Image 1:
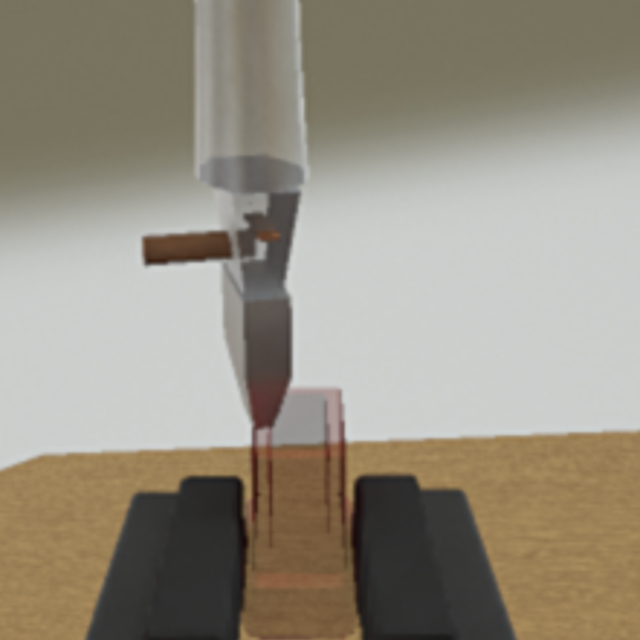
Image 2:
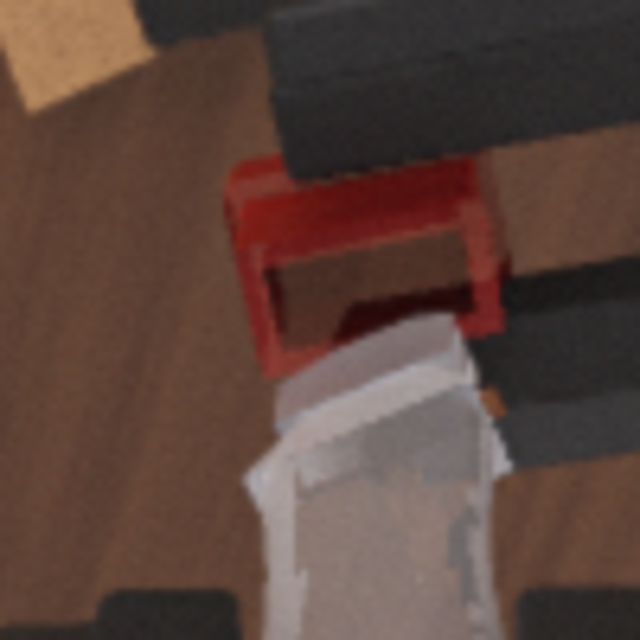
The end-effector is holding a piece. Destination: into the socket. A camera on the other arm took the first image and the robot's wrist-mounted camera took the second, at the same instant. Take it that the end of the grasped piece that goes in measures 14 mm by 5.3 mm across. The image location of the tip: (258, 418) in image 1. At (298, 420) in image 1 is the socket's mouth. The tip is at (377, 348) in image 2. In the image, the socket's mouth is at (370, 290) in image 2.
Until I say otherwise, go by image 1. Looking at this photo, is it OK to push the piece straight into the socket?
No. Twist the piece 12° clockwise, as seen from its back end. Shift the piece 4.6 mm to the right. Then guide it straight in.

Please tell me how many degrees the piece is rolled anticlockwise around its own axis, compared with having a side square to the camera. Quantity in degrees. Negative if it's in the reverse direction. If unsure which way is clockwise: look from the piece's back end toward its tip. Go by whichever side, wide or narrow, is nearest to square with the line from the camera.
10

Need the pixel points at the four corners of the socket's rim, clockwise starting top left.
(270, 393), (326, 393), (329, 449), (267, 450)

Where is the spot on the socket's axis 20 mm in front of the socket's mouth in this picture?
(296, 254)

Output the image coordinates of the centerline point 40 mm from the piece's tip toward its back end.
(248, 60)

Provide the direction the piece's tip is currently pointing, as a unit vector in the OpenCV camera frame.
[0.01, 0.88, 0.47]

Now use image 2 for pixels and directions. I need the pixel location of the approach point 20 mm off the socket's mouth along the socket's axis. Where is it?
(371, 368)

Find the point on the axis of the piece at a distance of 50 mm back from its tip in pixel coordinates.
(378, 592)

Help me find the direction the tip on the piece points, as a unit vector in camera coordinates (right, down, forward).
[-0.02, -0.40, 0.92]

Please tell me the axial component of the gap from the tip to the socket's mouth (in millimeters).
0.2 mm

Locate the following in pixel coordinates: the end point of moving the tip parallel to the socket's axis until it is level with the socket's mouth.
(377, 347)

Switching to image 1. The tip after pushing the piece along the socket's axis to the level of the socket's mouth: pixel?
(259, 419)
